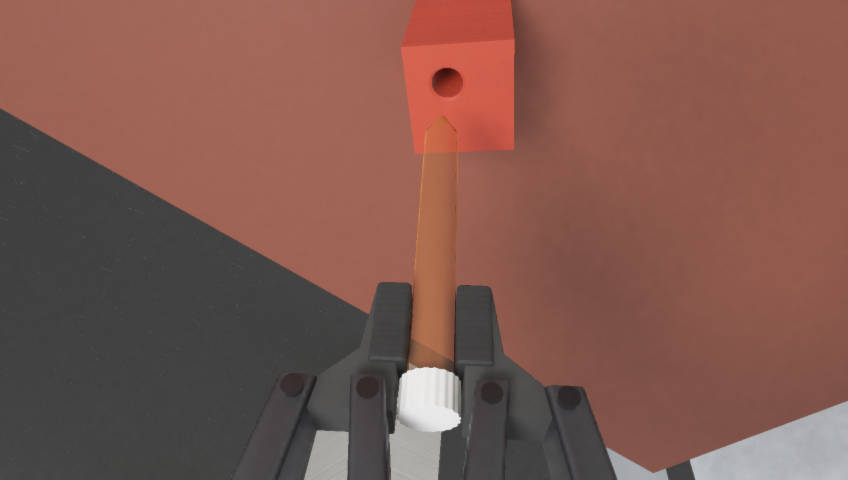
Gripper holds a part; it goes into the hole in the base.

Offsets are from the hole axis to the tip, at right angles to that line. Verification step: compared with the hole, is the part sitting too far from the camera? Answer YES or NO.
NO
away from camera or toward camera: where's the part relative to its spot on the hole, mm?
toward camera, 1 mm
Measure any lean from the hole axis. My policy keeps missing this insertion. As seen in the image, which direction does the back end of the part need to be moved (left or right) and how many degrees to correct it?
Left, 3 degrees
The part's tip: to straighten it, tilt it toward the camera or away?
Away, by 7°.
